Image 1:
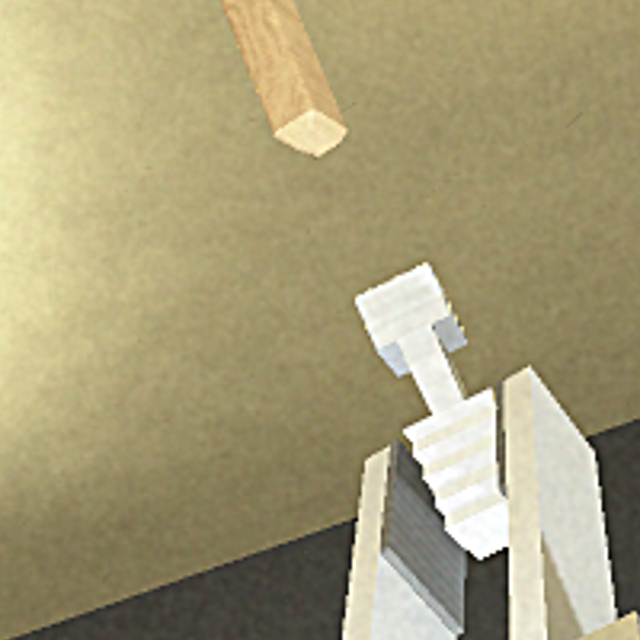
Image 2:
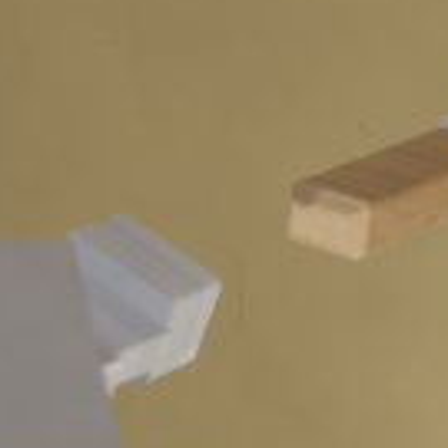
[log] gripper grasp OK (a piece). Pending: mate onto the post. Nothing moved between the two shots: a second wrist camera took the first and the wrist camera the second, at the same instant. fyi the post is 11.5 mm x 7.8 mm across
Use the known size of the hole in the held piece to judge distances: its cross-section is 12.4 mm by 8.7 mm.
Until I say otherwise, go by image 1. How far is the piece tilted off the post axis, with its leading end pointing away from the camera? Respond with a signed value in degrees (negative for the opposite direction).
1

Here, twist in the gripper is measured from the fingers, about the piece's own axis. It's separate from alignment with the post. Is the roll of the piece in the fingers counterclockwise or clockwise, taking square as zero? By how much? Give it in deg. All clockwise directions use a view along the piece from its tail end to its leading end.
clockwise, 15 degrees

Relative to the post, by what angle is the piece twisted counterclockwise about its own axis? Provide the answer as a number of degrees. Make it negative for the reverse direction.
-15

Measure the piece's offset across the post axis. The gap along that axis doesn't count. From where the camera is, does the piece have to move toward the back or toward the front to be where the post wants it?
front

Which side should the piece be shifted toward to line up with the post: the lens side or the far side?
the lens side

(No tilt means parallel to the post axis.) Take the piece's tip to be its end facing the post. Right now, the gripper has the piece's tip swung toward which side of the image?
Left

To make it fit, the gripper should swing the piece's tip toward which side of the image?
Right

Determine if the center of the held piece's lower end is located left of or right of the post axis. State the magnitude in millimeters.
right, 3.2 mm

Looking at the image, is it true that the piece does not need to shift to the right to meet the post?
Yes
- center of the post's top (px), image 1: (315, 142)
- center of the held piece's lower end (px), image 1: (401, 295)
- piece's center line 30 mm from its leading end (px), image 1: (482, 475)
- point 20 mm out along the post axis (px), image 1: (361, 256)
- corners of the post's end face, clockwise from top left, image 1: (287, 142), (314, 126), (341, 142), (316, 158)
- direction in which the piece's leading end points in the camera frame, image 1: [-0.40, -0.88, 0.26]
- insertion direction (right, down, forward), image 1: [-0.37, -0.89, 0.25]
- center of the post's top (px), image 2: (318, 223)
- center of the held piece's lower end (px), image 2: (157, 285)
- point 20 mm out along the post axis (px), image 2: (222, 263)
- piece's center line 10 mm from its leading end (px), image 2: (100, 311)
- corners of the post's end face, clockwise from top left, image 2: (292, 196), (351, 214), (345, 251), (287, 231)
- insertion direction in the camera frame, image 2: [0.73, -0.26, 0.64]
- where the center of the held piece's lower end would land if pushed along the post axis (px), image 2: (290, 230)
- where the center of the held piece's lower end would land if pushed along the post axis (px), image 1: (338, 143)
